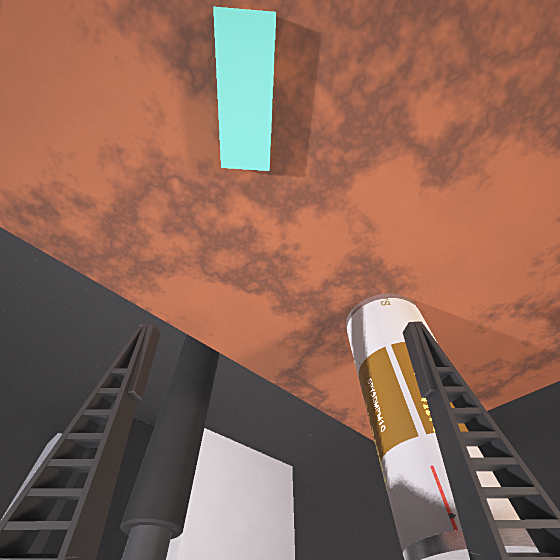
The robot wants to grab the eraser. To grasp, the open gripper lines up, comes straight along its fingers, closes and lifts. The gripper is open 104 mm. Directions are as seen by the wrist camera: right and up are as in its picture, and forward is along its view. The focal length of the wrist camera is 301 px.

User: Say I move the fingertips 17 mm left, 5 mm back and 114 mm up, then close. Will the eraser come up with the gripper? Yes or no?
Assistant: Yes

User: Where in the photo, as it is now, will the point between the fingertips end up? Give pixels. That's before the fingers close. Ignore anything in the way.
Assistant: [239, 48]

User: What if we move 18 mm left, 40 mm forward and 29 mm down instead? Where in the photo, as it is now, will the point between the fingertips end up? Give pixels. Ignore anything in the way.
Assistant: [249, 368]

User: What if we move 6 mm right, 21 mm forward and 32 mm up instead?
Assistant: [293, 255]

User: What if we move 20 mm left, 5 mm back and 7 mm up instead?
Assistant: [230, 311]

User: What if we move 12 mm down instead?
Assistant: [281, 355]

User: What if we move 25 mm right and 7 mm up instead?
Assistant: [340, 311]

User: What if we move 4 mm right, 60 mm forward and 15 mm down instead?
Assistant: [287, 337]

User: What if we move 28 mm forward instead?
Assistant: [280, 318]
